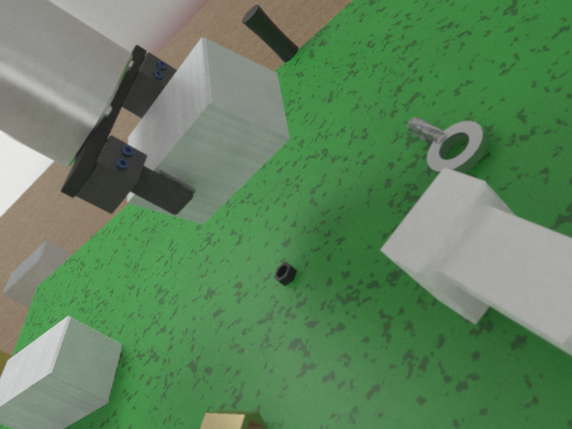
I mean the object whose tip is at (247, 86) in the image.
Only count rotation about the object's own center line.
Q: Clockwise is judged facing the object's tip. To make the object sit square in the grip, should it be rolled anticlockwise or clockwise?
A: clockwise
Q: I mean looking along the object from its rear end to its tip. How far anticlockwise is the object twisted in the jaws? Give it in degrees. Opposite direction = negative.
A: -15.5
